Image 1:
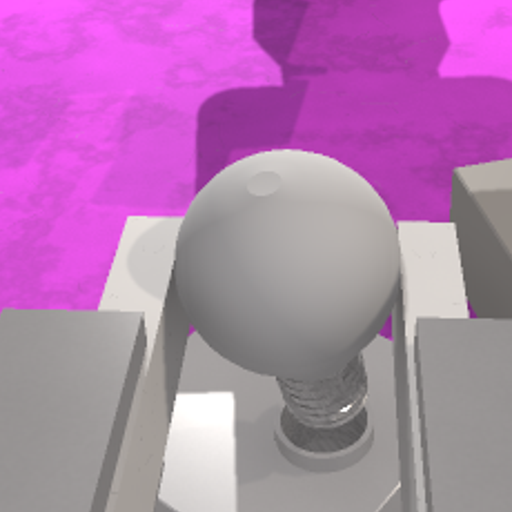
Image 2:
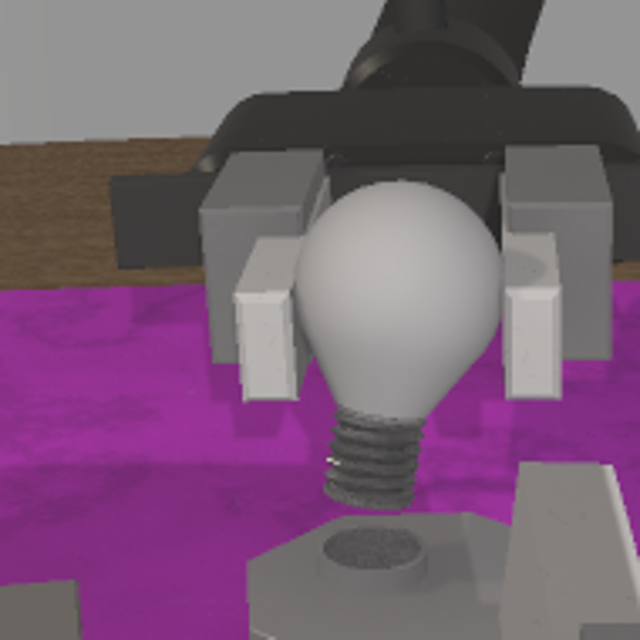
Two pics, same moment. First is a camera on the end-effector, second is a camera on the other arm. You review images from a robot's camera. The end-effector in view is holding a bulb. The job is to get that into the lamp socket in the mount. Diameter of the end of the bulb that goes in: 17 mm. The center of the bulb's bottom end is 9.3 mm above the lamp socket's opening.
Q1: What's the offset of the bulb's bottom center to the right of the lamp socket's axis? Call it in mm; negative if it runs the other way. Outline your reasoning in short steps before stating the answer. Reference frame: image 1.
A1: Bottom at [327, 394], lamp socket at [324, 418]
Gap along the axis ≈ 9.3 mm
Pushed straight in, it lands at [328, 425]
Its miss has a component of 4.5 px to the right
Scale that way ≈ 4.95 px/mm
Offset = 4.5 / 4.95 = 0.9 mm
Answer: 0.9
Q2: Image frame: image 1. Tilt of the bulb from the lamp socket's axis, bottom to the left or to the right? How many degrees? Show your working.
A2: Bottom at [327, 394]
50 mm back along its center line: [274, 216]
If it were straight, that would be at [318, 181]
The difference has a component of 45.3 px to the left
At about 6.34 px/mm, that's 45.3 / 6.34 = 7.1 mm
Its top leans asin(7.1 / 50) = 8° that way, so its bottom points to the right
Answer: 8 degrees right
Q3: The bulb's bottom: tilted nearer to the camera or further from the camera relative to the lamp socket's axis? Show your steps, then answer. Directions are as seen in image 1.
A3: If it were straight, the bulb would be seen about 43° from end-on
It's seen about 35° from end-on
Its top leans 43 - 35 = 8° nearer to the camera, so its bottom points further from the camera
Answer: Further
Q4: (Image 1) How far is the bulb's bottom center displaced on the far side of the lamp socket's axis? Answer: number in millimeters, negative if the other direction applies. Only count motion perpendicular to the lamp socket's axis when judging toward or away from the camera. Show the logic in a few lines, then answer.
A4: Image 1: bottom at [327, 394], lamp socket at [324, 418]
Image 2: bottom at [367, 497], lamp socket at [372, 547]
Let g be the gap along the axis, d the offset away from image 1's camera, and s the offset to the right in image 1
s ≈ 0.9 mm
In image 1 it looks 4.8 mm out along the axis: 0.66 g + 0.75 d = 4.8
In image 2 it looks 9.2 mm out along the axis: 0.9 g - 0.44 d + 0.01 s = 9.2
Solving: g = 9.3 mm, d = -1.8 mm
Answer: -1.8
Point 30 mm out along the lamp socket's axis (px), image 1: [318, 309]
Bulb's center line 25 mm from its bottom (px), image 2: [388, 362]
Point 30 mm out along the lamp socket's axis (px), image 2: [372, 393]
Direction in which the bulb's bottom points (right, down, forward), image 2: [-0.13, 0.94, 0.32]
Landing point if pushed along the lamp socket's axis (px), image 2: [367, 543]
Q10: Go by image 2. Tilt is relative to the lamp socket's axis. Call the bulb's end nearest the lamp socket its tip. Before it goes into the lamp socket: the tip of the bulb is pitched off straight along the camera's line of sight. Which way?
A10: Toward the lens
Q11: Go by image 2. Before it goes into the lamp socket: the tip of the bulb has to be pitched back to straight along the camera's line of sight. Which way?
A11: Away from the lens
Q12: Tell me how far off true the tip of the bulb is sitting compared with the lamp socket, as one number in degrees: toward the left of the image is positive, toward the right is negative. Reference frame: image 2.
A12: 8°
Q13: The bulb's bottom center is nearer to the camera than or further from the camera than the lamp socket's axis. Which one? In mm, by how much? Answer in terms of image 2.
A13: 1.9 mm further
